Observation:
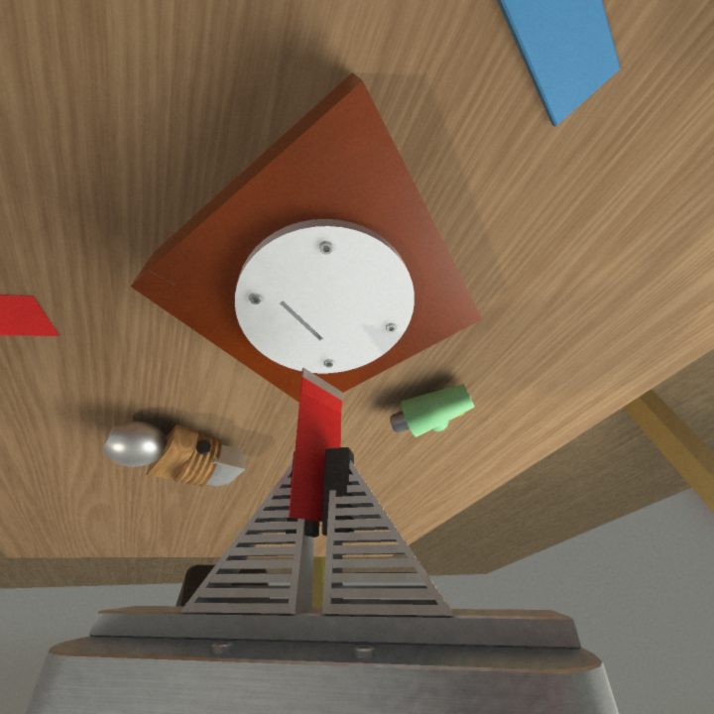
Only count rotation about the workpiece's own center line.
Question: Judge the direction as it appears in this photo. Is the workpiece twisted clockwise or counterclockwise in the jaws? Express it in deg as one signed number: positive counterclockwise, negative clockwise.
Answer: 23

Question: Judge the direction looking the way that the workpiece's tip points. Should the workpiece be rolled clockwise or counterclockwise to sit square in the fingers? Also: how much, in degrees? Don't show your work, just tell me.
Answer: 23 degrees clockwise

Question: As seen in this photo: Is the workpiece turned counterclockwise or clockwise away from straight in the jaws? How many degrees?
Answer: 23 degrees counterclockwise
